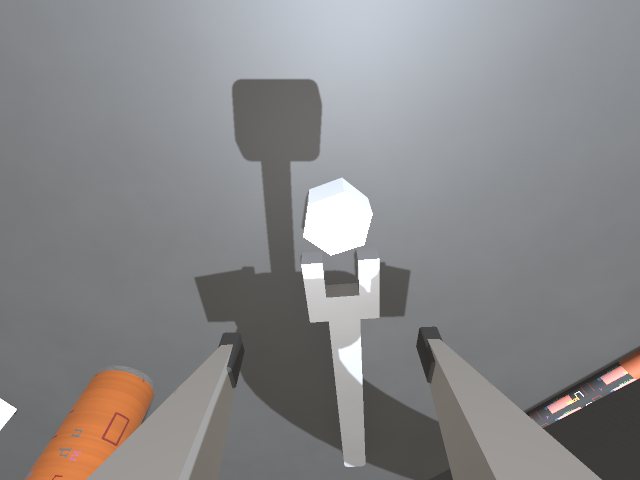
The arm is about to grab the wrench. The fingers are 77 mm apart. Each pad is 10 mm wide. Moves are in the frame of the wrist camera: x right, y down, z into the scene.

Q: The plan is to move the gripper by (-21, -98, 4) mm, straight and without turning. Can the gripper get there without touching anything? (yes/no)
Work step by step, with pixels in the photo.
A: Path of the gripper's tip: (329, 339) to (283, 120)
Height above the table: 81 mm to 26 mm
Nothing is in the way.
Answer: yes
